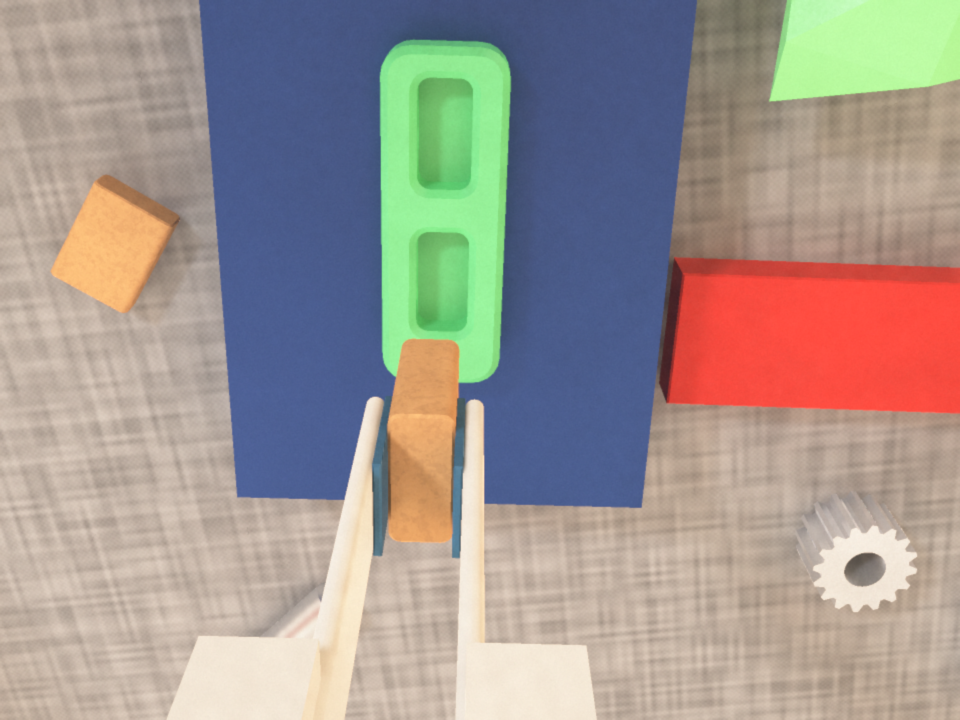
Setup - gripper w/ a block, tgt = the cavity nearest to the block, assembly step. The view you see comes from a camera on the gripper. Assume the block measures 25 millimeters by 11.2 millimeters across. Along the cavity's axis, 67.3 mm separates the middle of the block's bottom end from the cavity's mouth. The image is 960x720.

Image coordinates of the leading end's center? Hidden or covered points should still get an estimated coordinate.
[430, 396]

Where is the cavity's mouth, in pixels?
[441, 285]

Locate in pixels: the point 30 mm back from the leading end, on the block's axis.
[421, 473]

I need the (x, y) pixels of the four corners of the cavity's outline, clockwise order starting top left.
[416, 233], [469, 235], [466, 334], [415, 333]

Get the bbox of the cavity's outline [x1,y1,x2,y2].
[415, 233, 469, 334]

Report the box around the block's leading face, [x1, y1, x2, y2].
[404, 339, 457, 450]

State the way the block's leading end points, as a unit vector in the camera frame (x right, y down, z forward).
[0.00, -0.41, 0.91]

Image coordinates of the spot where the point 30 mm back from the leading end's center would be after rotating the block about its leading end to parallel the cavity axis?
[421, 472]

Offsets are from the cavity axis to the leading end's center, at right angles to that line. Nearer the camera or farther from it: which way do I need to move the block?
Farther from it.

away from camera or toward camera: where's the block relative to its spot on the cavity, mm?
toward camera, 0.9 mm

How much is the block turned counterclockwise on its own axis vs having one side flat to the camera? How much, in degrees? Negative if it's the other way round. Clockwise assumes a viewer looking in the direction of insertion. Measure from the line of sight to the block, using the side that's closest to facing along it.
5

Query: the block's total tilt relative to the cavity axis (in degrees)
0 degrees
